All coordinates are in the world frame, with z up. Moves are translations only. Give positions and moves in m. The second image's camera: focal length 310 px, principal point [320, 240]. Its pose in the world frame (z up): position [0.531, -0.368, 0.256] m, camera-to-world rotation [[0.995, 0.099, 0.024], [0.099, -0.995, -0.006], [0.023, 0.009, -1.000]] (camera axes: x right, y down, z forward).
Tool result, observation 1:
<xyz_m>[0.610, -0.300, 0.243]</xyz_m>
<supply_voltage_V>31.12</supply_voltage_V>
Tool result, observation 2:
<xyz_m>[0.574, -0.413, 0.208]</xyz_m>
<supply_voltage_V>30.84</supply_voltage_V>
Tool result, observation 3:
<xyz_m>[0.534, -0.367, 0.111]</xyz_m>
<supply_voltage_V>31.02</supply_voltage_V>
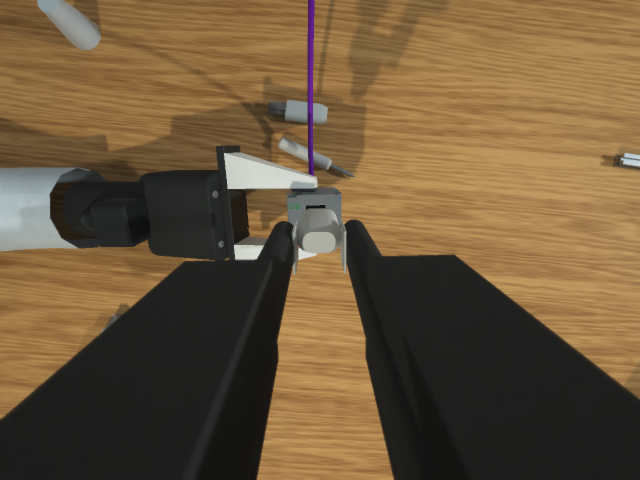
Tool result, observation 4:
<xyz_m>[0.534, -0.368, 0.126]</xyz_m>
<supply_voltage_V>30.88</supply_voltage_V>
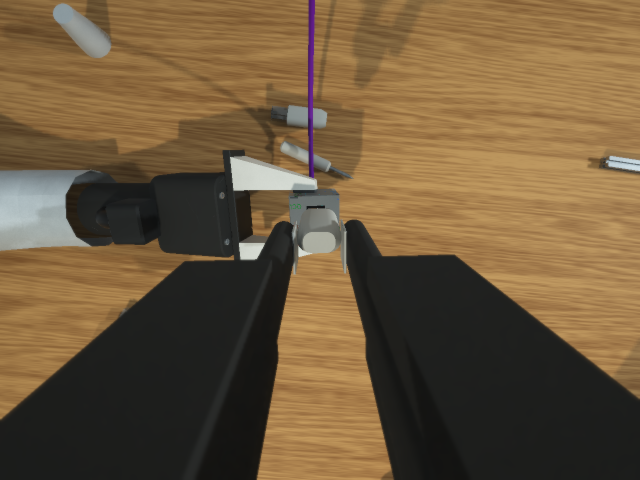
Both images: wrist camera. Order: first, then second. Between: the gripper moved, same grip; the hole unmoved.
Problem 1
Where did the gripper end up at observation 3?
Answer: [0.534, -0.367, 0.111]
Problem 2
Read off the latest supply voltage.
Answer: 30.88 V
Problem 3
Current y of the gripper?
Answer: -0.368
